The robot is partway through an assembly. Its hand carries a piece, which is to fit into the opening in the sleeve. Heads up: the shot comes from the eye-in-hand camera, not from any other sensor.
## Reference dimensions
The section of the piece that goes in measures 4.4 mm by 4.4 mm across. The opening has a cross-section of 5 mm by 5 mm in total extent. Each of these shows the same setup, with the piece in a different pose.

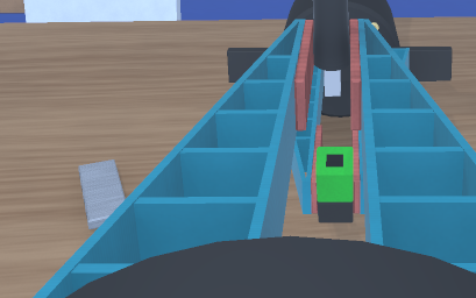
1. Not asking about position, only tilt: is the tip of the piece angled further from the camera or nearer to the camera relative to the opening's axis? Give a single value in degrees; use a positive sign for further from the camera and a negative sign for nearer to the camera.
0
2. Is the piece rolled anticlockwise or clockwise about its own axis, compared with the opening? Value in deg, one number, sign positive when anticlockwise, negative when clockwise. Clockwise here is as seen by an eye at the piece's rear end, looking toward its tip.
0
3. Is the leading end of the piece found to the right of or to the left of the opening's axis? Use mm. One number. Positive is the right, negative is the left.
0.0
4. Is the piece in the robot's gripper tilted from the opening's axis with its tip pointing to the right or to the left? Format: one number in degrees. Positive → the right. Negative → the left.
0
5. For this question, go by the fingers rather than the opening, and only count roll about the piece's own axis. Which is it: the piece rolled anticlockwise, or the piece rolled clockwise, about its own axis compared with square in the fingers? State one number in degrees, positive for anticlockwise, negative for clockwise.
0
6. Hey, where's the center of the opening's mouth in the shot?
(334, 160)
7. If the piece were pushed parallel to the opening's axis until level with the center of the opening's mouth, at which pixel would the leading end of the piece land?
(334, 160)

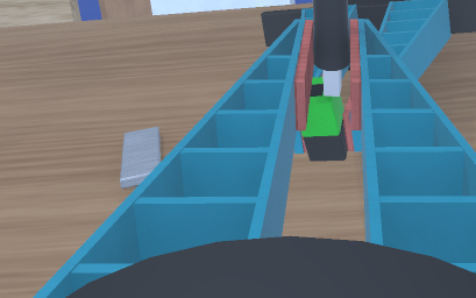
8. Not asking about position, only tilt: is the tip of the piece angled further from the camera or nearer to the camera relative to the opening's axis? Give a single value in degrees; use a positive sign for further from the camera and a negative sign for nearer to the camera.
4
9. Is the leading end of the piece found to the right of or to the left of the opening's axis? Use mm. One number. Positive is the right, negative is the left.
4.8
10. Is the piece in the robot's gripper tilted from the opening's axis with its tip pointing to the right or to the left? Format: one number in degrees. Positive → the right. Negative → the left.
-9
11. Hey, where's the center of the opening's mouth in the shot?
(314, 90)
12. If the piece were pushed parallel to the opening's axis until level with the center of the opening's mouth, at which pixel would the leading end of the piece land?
(333, 92)

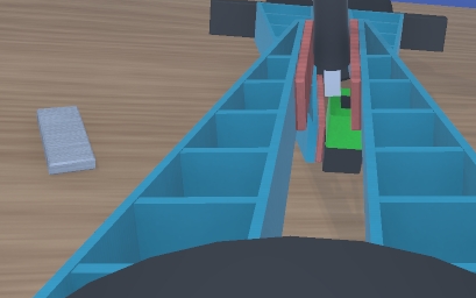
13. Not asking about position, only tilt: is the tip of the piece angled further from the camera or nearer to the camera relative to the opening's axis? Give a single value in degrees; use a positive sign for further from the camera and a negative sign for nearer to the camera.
1
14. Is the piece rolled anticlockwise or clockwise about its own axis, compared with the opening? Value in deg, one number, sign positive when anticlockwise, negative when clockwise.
-1
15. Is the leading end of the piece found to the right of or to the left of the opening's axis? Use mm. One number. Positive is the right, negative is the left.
-5.2
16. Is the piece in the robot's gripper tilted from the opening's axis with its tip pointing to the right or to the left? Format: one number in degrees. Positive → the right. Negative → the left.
7
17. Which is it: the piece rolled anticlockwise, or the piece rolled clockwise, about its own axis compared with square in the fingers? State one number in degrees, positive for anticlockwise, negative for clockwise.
1
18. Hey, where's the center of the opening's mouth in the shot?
(349, 102)
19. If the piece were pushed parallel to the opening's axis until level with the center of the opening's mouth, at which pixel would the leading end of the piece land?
(332, 95)

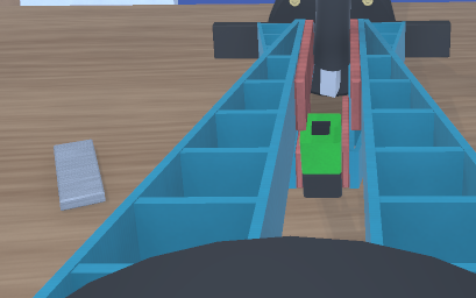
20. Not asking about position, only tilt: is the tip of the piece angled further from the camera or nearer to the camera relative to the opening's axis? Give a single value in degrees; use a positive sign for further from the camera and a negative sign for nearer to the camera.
0
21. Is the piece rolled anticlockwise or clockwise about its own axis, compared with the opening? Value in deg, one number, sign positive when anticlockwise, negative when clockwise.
-17
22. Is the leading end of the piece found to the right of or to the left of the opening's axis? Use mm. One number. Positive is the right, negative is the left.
2.9
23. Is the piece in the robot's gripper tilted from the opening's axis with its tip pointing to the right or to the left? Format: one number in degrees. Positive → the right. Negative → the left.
-3
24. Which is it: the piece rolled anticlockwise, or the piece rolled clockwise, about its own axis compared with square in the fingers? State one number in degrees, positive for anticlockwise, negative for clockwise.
-17
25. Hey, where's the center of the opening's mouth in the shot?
(320, 127)
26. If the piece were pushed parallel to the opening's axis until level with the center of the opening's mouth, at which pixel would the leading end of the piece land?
(330, 110)

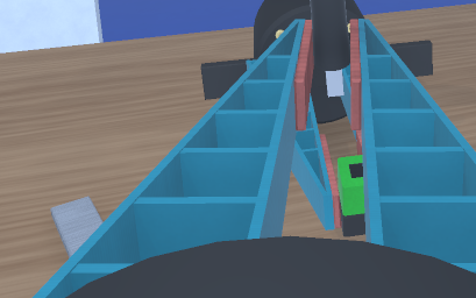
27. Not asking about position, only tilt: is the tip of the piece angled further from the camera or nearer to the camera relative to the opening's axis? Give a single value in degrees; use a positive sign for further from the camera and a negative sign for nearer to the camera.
0
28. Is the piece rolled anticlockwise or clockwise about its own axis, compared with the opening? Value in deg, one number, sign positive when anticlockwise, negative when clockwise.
-3
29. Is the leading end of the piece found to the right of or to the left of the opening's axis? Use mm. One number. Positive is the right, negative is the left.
-6.5
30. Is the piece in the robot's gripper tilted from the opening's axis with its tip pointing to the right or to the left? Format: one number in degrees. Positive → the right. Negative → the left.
3
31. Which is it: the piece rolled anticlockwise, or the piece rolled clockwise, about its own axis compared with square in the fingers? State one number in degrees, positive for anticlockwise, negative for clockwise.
6
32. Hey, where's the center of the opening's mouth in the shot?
(358, 170)
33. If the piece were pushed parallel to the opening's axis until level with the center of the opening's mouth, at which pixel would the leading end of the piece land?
(336, 149)

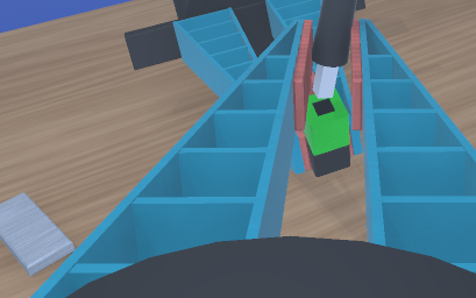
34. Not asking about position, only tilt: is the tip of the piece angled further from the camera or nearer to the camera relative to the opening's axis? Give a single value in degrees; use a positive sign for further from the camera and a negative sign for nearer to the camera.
-14
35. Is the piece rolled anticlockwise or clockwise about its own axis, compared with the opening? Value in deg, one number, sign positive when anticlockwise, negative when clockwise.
0
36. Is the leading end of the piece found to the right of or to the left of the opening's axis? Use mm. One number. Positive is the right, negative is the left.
0.0
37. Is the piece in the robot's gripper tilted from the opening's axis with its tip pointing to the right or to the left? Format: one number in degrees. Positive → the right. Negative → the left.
-13
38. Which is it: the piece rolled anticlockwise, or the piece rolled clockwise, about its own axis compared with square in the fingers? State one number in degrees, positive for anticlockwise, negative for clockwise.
22
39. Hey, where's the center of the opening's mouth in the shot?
(323, 107)
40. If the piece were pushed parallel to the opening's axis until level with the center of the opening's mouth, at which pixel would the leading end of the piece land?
(323, 107)

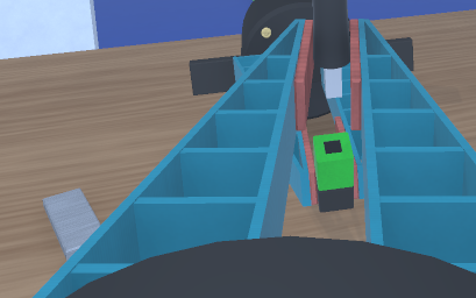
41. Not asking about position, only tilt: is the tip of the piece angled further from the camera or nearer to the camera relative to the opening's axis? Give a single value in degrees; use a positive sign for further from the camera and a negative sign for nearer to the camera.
-4
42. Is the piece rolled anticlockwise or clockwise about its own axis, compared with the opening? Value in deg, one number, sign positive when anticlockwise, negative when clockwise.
-1
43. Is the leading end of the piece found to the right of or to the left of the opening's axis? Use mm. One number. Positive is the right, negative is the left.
0.6
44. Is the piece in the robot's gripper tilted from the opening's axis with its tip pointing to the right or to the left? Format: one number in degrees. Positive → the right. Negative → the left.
0
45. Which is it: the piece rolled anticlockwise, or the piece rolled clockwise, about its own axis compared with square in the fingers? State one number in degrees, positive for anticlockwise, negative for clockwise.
8
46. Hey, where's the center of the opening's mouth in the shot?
(332, 146)
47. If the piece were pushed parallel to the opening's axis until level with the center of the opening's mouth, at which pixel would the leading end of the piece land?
(335, 160)

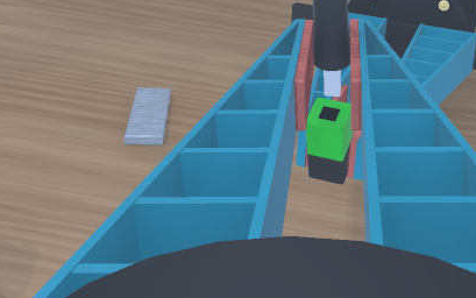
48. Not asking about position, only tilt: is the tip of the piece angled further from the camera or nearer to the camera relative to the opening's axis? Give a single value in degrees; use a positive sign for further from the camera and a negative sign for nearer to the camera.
0
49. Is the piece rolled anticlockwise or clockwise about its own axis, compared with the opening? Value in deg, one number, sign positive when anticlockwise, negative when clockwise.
14
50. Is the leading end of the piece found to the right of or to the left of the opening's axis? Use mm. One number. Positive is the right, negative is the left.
1.2
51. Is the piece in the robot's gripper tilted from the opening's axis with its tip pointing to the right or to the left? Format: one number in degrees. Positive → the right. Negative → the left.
0
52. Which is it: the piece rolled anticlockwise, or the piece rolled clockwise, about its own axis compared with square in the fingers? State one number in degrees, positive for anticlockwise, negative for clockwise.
-2
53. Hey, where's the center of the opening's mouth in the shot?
(329, 113)
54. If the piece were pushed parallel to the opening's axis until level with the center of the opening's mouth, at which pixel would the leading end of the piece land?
(333, 114)
